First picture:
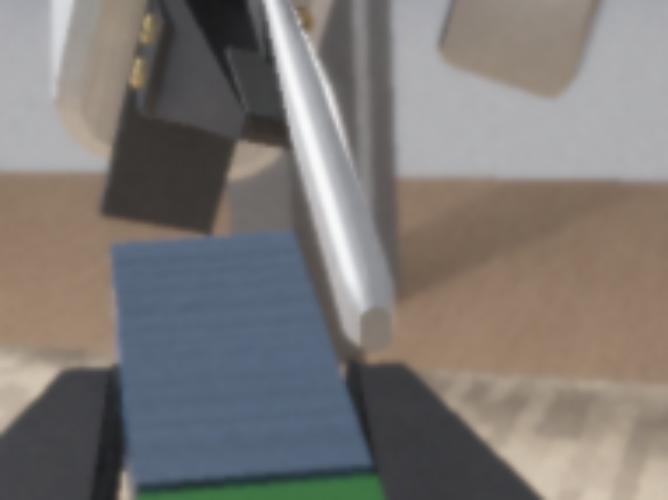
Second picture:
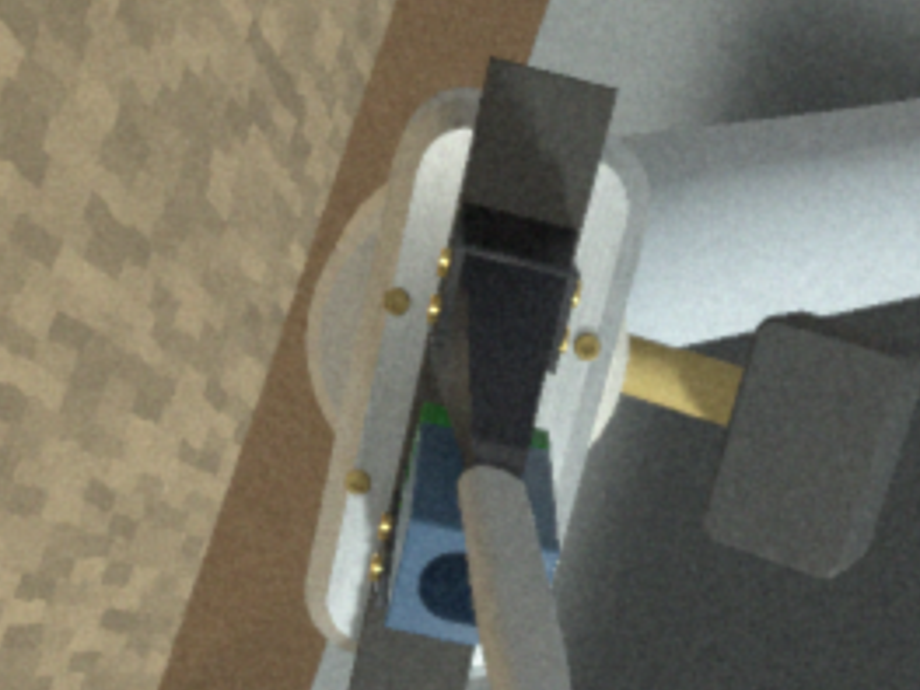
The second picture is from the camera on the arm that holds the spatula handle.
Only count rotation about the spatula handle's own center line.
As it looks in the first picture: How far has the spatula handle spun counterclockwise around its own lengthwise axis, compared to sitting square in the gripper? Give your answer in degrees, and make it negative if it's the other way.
19
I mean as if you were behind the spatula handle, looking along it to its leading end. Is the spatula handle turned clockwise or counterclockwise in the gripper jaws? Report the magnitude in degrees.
clockwise, 19 degrees
